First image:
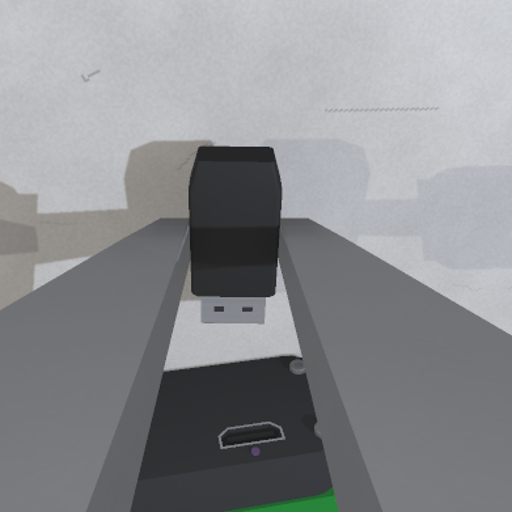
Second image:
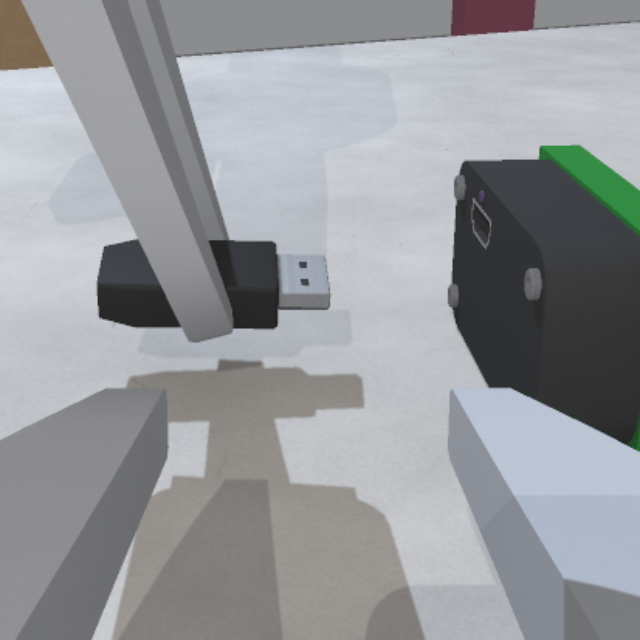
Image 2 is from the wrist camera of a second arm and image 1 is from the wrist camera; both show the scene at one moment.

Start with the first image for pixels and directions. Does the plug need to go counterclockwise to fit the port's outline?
Yes

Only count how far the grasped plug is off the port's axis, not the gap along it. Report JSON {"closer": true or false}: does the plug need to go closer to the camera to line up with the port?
{"closer": true}

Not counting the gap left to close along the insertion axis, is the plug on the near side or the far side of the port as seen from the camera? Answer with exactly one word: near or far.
far

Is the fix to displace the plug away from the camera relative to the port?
No

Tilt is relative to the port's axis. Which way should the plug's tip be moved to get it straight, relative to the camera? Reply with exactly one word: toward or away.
toward

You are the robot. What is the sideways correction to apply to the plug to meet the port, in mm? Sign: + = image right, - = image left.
+4 mm

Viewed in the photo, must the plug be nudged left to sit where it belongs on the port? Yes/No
No

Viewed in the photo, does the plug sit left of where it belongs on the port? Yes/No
Yes
